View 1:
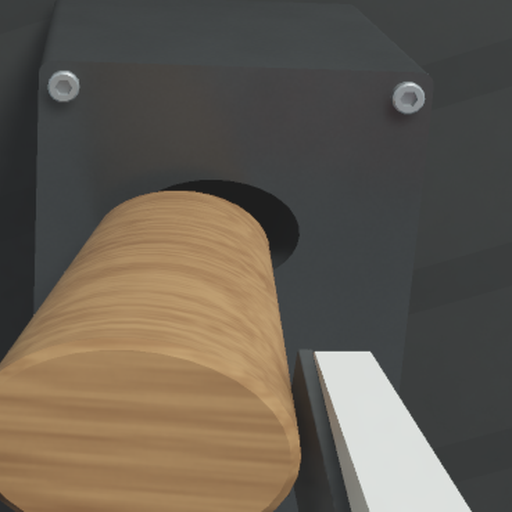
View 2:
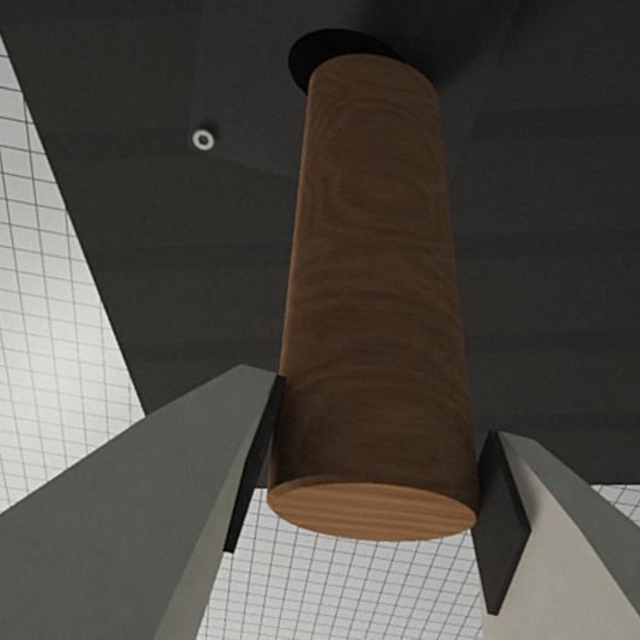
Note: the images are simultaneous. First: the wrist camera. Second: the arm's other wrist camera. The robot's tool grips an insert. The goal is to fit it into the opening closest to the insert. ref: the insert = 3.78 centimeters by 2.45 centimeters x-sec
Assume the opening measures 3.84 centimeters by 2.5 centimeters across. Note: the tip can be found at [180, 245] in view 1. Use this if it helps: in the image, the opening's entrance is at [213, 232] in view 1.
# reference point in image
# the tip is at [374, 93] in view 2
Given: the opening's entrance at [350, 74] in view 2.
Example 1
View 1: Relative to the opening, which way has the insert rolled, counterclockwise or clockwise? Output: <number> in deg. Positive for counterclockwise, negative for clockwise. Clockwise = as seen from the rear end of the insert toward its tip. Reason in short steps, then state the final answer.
Across its tip, its midline runs from [100, 241] to [262, 249]
Matched to the opening, that would run from [100, 240] to [262, 251]
So it's rolled about 1° counterclockwise
=> 1

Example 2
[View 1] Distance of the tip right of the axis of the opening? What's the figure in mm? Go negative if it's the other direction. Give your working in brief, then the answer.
Tip at [180, 245], opening at [213, 232]
Gap along the axis ≈ 9.2 mm
Pushed straight in, it lands at [178, 230]
Its miss has a component of 34.2 px left
Scale that way ≈ 4.48 px/mm
Offset = 34.2 / 4.48 = 7.6 mm
=> -7.6

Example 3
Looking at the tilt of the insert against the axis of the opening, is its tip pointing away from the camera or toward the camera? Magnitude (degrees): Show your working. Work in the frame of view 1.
If it were straight, the insert would be seen about 22° from end-on
It's seen about 10° from end-on
Its rear end leans 22 - 10 = 12° toward the camera, so its tip points away from the camera
=> away, 12°

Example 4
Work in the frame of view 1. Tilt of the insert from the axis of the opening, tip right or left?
right

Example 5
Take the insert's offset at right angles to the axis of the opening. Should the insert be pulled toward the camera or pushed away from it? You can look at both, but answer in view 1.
pushed

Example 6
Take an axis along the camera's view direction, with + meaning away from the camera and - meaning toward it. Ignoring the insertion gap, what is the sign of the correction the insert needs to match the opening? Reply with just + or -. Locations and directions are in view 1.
+
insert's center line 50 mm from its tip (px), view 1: [167, 295]
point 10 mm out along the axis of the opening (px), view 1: [217, 249]
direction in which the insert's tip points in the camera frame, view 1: [0.15, -0.07, 0.99]
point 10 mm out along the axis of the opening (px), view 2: [348, 85]
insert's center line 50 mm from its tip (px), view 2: [374, 207]
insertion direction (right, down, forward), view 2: [0.05, -0.60, 0.80]
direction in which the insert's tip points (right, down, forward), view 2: [-0.01, -0.76, 0.64]
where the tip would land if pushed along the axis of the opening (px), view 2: [376, 82]

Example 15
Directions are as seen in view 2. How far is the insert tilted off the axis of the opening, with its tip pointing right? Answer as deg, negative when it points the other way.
-6

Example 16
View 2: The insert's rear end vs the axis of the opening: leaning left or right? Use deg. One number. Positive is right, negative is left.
6

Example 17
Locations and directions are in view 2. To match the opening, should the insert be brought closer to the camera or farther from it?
Closer
